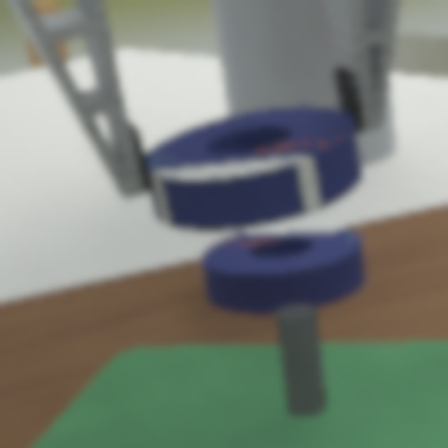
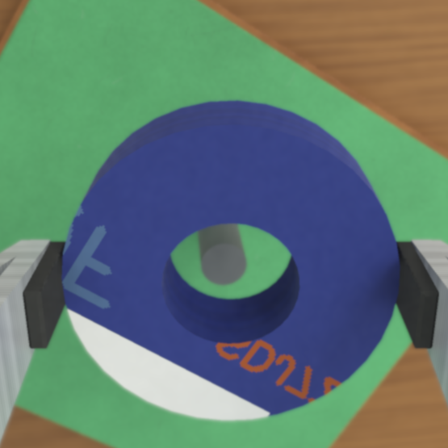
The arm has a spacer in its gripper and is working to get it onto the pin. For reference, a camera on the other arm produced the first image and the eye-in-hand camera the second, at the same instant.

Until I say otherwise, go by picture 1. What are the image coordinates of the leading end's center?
(258, 191)
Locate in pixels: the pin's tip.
(296, 311)
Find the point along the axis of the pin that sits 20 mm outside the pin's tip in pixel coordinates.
(286, 229)
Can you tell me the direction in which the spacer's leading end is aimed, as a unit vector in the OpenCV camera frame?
[0.17, 0.92, 0.34]
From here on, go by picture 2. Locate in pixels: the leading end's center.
(230, 245)
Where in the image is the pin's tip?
(223, 264)
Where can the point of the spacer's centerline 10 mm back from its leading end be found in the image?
(230, 276)
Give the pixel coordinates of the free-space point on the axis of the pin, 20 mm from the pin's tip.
(232, 314)
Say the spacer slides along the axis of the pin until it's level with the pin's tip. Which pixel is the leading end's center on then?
(219, 192)
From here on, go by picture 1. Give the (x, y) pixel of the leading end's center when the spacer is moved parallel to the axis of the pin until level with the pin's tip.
(271, 293)
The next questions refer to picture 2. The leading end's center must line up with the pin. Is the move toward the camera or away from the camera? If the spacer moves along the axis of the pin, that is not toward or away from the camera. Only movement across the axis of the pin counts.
Away
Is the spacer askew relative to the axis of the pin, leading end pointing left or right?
Right
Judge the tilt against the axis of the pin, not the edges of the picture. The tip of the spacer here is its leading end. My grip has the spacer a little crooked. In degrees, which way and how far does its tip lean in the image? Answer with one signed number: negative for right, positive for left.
-5°
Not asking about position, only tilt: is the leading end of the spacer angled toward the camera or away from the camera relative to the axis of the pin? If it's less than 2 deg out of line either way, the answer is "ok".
ok
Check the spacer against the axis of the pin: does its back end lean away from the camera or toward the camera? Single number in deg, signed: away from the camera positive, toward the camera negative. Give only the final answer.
1
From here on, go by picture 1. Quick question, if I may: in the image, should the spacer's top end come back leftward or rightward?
It should come back 4° rightward.
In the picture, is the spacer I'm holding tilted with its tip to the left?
No
